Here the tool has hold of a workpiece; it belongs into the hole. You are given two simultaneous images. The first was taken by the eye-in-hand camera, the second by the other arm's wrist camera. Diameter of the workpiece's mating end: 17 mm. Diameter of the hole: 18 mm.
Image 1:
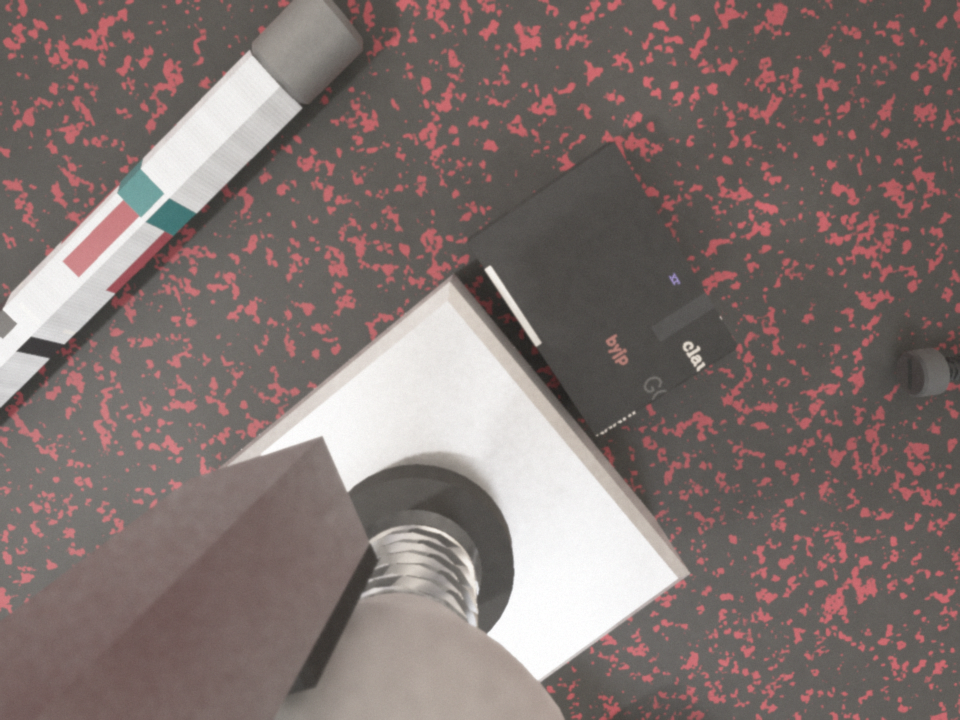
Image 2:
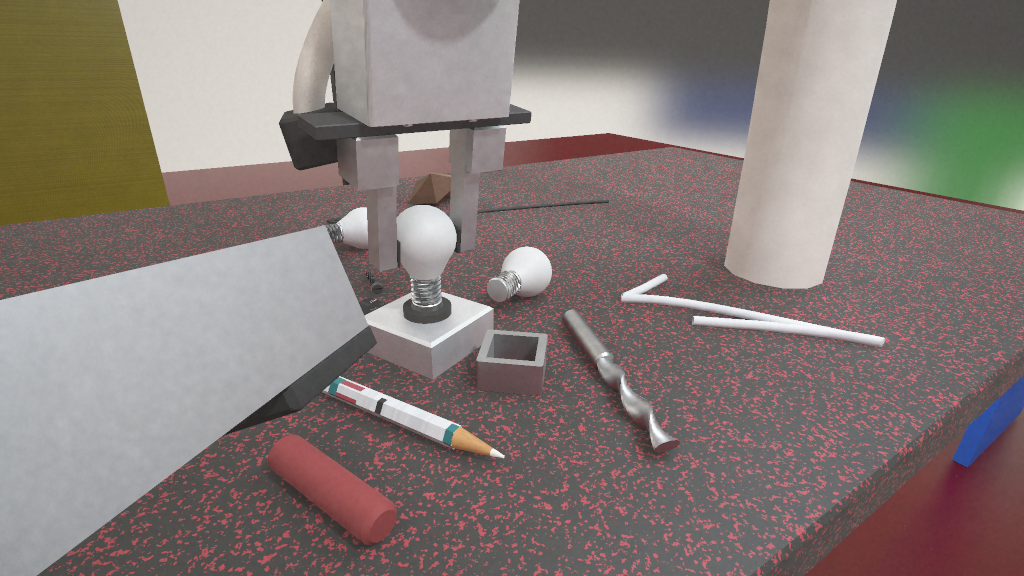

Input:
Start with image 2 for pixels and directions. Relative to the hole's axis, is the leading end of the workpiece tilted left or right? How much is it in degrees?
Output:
0 degrees
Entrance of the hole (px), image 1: [414, 572]
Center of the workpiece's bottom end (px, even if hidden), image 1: [414, 579]
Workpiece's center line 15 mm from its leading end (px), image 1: [401, 654]
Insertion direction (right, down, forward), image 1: [-0.01, -0.19, 0.98]
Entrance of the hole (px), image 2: [427, 304]
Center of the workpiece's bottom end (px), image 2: [427, 302]
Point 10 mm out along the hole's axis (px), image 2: [426, 288]
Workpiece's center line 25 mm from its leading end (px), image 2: [424, 260]
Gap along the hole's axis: 2 mm
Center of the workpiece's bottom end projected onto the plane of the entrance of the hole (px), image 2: [427, 304]
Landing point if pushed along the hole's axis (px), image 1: [415, 572]
